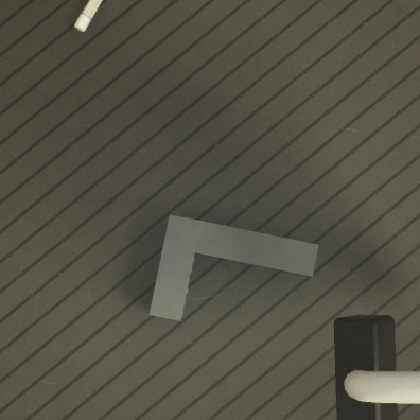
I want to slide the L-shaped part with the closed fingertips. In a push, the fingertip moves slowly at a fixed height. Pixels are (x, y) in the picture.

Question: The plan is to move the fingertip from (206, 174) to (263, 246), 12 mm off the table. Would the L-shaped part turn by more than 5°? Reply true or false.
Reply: true
